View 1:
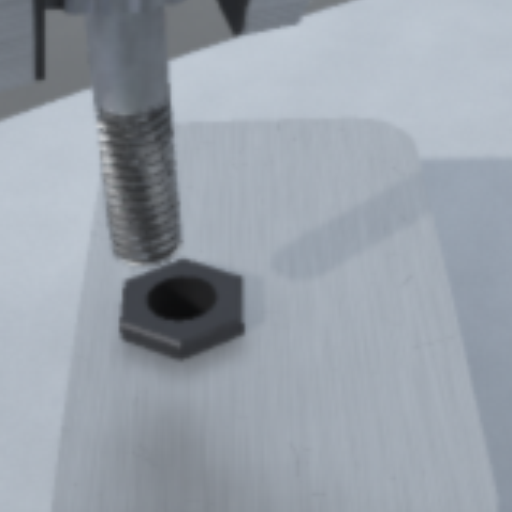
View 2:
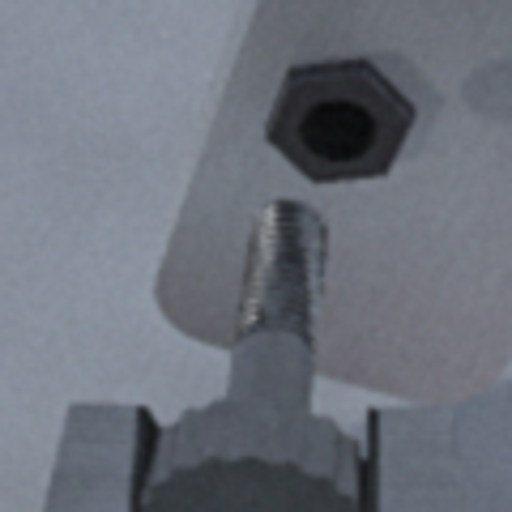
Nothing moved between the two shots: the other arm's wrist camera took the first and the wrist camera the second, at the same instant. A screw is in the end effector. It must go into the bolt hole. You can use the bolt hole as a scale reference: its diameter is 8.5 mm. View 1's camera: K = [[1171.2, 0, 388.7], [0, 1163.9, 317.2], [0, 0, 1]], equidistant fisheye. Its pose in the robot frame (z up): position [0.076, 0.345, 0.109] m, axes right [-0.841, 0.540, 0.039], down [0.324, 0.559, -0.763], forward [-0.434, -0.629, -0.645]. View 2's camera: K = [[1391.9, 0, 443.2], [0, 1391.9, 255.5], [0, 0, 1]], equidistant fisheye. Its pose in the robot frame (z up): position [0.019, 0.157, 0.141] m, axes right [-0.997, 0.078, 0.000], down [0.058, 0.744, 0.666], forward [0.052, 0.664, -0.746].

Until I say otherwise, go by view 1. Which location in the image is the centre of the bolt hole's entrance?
(181, 297)
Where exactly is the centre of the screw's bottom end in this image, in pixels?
(147, 247)
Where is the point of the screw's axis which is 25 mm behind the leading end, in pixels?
(127, 42)
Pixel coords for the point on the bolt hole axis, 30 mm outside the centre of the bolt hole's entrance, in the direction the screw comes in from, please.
(162, 74)
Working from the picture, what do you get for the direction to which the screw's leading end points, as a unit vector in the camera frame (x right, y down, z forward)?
[-0.04, 0.76, 0.65]
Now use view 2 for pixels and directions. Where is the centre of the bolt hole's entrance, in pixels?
(338, 131)
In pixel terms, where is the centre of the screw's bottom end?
(290, 225)
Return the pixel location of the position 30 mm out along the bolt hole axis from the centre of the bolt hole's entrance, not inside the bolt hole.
(319, 328)
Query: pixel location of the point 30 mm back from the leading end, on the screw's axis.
(262, 449)
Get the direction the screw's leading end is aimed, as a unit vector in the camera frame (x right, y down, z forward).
[0.00, -0.67, 0.75]
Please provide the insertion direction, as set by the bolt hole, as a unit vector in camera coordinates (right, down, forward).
[0.00, -0.67, 0.75]
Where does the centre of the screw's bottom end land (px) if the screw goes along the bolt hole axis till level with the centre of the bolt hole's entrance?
(298, 158)
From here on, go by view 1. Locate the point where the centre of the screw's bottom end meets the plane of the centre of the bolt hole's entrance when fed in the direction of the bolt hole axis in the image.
(156, 326)
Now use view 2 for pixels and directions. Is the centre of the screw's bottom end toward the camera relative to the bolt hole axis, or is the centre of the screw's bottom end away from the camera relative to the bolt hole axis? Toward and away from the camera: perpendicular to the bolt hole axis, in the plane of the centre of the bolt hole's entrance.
away
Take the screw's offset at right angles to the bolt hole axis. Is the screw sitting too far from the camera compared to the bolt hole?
Yes
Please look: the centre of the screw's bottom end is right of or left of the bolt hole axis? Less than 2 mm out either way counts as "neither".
left
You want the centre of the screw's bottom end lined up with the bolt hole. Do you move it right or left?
right
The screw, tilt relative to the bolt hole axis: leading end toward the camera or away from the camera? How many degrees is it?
0°
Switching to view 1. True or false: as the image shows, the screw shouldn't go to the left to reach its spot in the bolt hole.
True
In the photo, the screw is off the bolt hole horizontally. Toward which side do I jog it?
The right side
